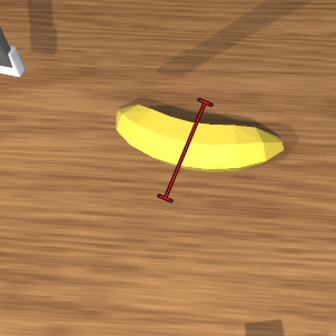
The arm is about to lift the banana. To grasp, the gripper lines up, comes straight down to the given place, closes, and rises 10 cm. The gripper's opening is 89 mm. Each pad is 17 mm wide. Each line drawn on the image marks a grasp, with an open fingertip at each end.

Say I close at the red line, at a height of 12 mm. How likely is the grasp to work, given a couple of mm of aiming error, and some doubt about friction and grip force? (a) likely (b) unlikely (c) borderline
a
